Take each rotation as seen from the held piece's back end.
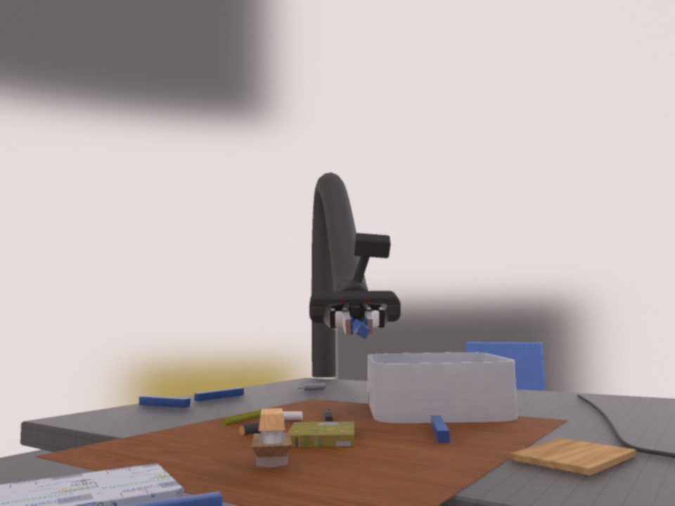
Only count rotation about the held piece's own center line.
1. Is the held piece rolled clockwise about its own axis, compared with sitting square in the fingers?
no
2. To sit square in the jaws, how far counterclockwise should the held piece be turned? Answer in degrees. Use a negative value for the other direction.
-32
